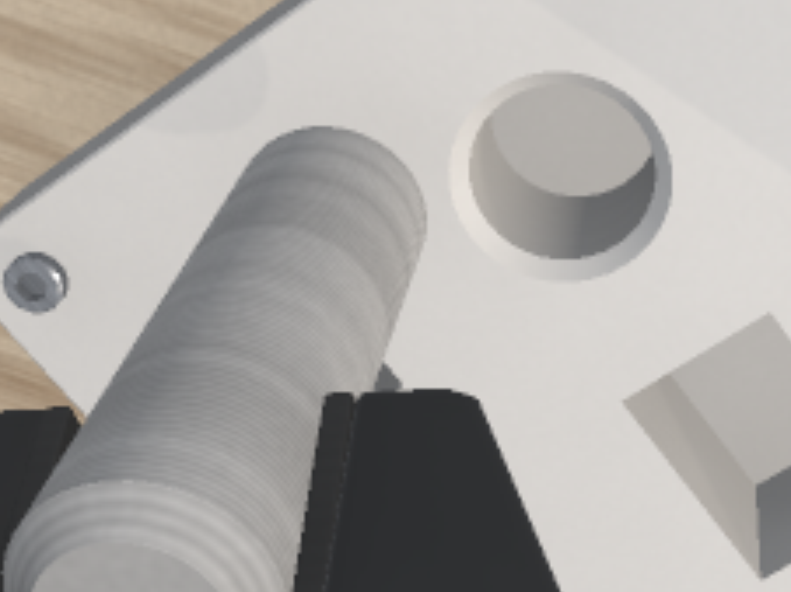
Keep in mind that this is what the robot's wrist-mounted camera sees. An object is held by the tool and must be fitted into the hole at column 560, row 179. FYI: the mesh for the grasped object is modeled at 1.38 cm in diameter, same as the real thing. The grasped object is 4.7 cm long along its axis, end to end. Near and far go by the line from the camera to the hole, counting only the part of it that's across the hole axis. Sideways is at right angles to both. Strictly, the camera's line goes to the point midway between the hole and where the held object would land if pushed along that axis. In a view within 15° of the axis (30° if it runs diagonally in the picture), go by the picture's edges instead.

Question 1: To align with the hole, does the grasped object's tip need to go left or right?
Right
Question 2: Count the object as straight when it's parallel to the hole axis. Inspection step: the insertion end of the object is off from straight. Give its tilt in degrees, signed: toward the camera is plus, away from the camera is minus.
3°
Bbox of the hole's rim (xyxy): [466, 89, 654, 266]
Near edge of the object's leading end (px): (358, 147)
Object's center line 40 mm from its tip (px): (176, 535)
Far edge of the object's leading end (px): (317, 258)
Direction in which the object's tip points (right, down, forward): [0.04, -0.44, 0.90]
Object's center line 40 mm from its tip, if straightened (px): (171, 492)
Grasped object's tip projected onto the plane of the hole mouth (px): (358, 167)
